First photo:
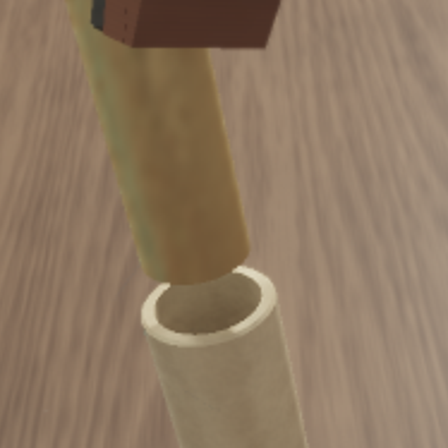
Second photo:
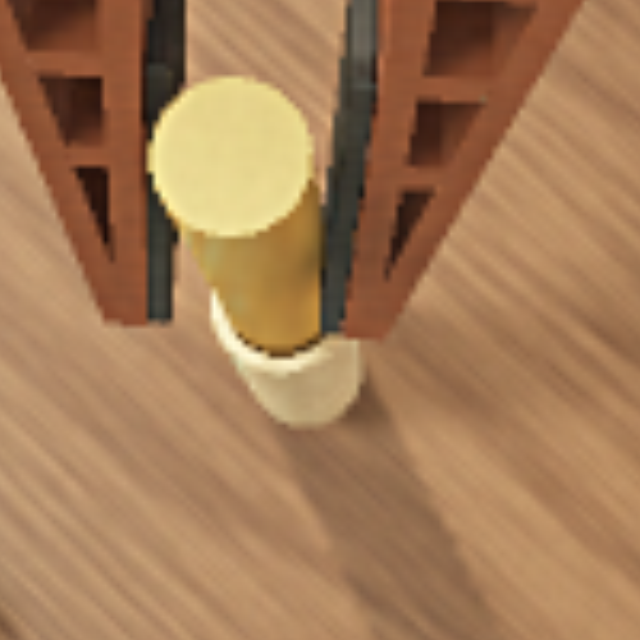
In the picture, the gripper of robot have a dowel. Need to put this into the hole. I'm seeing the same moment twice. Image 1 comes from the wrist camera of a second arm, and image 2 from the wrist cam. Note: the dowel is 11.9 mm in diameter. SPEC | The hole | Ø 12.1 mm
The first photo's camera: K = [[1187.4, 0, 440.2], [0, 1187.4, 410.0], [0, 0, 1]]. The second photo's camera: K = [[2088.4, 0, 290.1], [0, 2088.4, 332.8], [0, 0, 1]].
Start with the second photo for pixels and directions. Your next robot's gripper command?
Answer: It's lined up and straight, so guide it straight in.
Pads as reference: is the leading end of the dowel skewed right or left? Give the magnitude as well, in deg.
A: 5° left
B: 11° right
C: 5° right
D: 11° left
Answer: C
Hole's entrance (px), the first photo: (208,301)
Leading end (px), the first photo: (195,253)
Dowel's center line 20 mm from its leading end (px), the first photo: (152,80)
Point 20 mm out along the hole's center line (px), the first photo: (166,140)
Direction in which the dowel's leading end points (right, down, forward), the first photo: [0.07, 0.75, 0.65]
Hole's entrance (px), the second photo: (281,301)
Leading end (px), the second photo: (278,292)
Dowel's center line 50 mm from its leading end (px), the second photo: (243,192)
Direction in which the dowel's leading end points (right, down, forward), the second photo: [0.05, 0.14, 0.99]
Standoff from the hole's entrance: 6.4 mm
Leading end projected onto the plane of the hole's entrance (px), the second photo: (281,301)
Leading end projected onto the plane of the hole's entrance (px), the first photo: (208,301)
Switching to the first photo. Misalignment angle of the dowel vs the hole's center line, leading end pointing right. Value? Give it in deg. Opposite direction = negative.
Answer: 0
